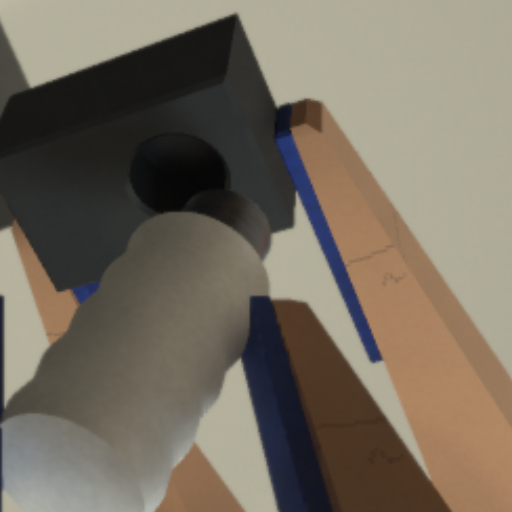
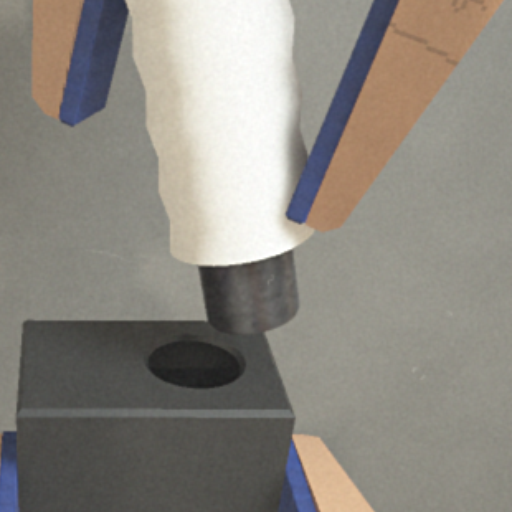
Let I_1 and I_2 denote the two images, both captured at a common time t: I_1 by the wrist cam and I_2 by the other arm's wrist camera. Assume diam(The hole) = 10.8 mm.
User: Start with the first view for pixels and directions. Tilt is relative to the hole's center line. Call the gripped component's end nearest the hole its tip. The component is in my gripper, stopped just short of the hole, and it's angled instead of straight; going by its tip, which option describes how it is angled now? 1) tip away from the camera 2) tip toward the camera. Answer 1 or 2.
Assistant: 2
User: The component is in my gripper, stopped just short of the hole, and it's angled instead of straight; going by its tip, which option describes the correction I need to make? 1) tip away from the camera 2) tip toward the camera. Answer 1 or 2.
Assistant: 1
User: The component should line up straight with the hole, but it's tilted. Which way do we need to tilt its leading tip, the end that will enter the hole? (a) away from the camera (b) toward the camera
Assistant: a
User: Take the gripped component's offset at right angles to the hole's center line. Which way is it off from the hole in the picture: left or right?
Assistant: Right
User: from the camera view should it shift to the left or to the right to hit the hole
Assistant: to the left
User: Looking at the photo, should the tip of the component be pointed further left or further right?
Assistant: It should be pointed further left.
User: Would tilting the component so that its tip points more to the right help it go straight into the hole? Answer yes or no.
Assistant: no
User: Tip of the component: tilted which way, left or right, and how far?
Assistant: 15° to the right
